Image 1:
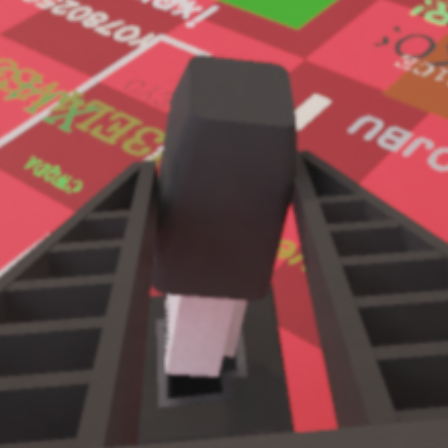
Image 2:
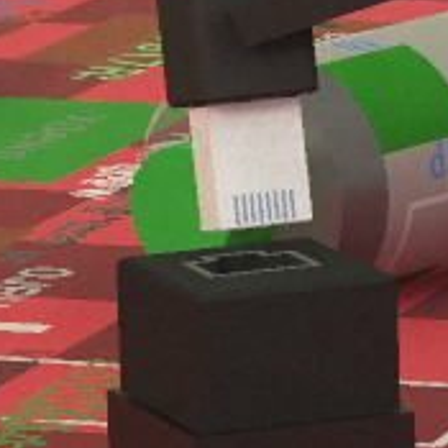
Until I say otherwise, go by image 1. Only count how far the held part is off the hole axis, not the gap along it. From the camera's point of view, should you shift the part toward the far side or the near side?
The far side
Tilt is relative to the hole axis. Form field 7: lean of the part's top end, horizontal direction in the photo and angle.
Right, 12°
